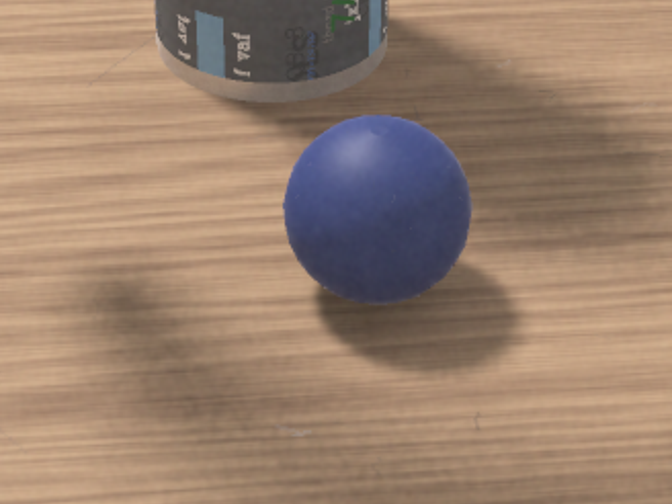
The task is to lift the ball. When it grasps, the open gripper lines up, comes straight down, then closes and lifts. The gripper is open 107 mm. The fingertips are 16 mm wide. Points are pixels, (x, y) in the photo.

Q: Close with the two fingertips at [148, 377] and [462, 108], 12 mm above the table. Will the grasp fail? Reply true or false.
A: false
